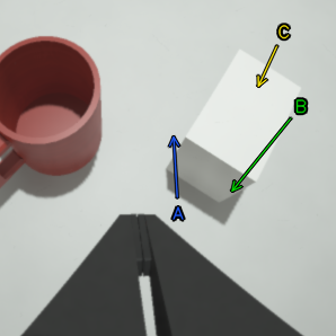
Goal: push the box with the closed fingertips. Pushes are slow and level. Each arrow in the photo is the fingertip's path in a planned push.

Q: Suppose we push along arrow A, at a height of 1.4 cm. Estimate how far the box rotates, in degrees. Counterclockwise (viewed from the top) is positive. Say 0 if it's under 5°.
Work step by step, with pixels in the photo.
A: The push goes from [177, 197] to [173, 136].
In the photo, it goes mostly up.
The center of mass is at [230, 131]. Projected to the push's height, it's at [220, 142].
The push's line passes left of the center of mass.
Pushing up, left of the center of mass, turns it clockwise.
Answer: -22
